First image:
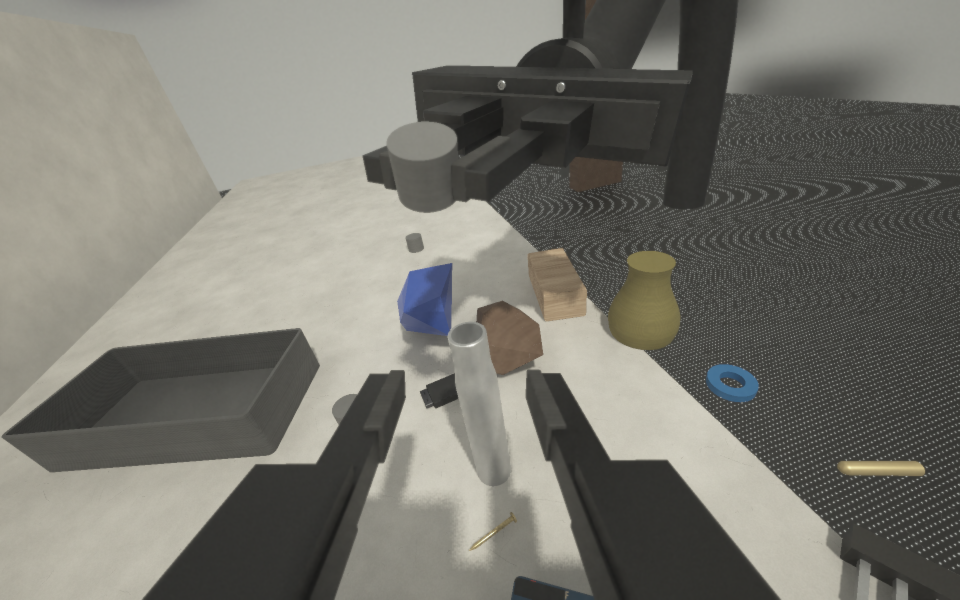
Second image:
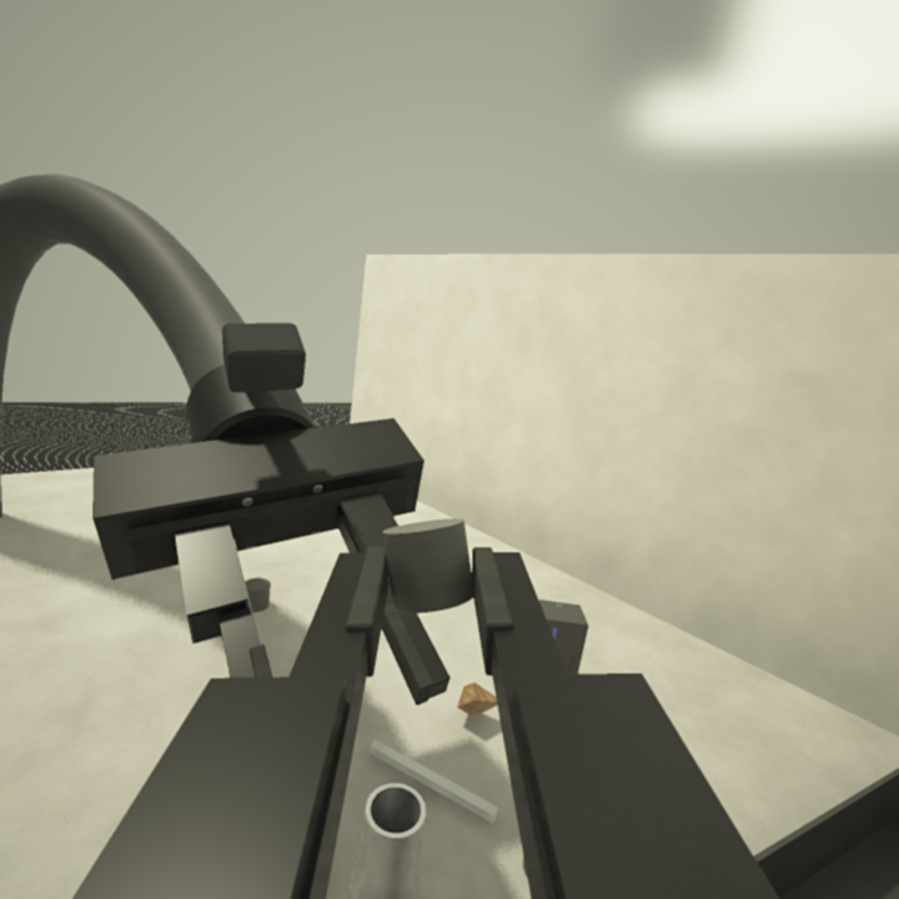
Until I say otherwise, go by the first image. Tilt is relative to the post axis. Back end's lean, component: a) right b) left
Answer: a

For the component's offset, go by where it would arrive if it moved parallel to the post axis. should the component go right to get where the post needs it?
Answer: yes

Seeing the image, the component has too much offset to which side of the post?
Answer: The left

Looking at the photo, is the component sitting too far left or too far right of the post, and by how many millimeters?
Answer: Too far left, 3 mm

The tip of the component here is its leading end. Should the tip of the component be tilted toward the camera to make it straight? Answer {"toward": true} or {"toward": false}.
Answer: {"toward": true}

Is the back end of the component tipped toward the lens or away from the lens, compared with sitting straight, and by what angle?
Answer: Toward the lens, 21°
